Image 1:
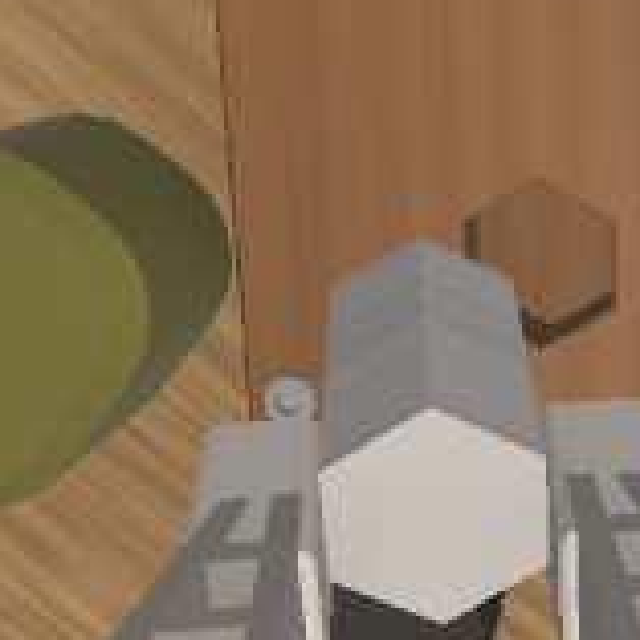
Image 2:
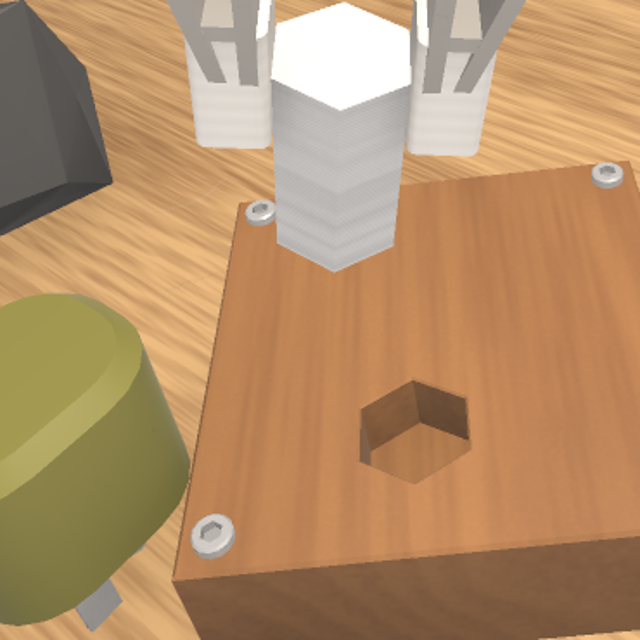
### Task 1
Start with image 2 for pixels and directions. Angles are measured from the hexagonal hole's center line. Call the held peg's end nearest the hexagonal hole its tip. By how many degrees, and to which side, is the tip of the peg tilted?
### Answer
9° to the left
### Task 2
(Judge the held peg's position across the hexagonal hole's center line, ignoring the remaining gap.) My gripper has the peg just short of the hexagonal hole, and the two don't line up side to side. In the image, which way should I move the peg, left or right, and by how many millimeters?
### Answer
Right, 4.7 mm
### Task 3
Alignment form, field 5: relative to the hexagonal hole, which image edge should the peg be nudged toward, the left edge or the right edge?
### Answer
Right edge
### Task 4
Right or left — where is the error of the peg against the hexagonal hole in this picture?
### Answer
Left
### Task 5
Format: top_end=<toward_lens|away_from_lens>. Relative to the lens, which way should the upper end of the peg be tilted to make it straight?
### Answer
top_end=away_from_lens
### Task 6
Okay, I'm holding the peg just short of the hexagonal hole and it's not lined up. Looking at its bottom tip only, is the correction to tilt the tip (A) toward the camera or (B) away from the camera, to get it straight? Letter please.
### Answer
A
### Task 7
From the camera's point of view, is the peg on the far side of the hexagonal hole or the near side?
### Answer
The far side
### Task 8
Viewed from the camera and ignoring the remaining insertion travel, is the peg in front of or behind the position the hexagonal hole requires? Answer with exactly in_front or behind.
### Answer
behind
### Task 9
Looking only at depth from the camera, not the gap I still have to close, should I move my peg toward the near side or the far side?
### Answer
Toward the near side.
